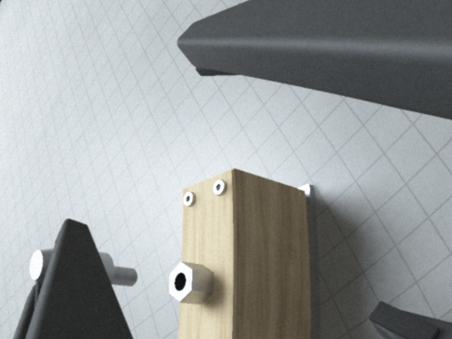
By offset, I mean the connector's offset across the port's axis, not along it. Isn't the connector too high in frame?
No

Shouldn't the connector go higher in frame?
Yes

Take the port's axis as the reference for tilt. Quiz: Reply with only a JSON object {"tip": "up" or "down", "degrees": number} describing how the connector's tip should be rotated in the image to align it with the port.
{"tip": "down", "degrees": 1.5}

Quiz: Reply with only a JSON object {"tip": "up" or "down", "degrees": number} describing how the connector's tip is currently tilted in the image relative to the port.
{"tip": "up", "degrees": 1.5}

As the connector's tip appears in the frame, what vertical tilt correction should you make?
Tip tilted down
